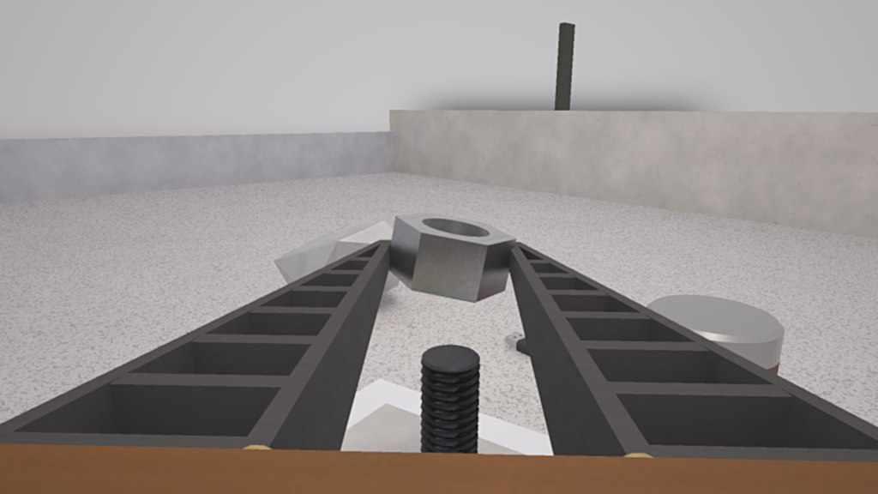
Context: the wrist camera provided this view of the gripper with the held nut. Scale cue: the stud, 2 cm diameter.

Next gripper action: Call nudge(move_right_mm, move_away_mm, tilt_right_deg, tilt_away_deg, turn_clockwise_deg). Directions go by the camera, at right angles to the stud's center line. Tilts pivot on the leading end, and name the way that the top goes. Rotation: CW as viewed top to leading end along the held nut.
nudge(1.9, 3.7, -10, 0, 0)
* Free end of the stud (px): (450, 355)
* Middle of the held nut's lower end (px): (445, 280)
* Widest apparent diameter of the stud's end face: 55 px
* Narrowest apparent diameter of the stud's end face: 24 px
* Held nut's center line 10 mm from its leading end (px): (451, 249)
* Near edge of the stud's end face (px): (450, 368)
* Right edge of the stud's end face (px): (478, 356)
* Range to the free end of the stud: 18.2 cm
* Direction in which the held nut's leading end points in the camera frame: [-0.18, 0.95, 0.24]
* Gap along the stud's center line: 26.8 mm
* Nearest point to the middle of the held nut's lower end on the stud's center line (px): (451, 277)
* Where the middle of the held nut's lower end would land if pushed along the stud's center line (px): (444, 360)
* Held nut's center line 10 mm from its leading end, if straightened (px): (446, 248)
